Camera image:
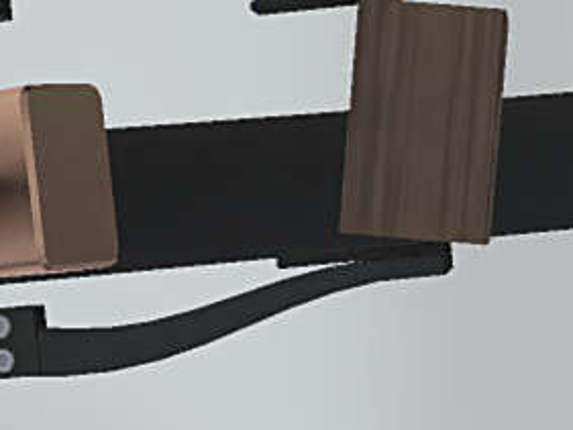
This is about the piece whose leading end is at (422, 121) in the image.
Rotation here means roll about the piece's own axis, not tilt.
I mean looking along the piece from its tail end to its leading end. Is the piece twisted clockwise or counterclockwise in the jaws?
counterclockwise
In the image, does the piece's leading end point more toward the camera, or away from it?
toward
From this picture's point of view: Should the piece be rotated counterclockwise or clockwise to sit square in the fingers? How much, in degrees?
11 degrees counterclockwise
